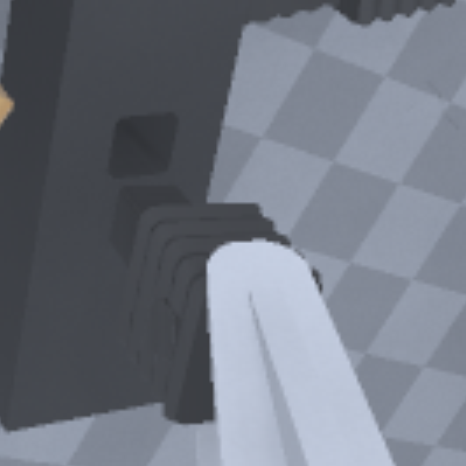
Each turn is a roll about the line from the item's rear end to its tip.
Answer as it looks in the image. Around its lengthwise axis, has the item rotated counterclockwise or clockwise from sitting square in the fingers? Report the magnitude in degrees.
Clockwise, 10°
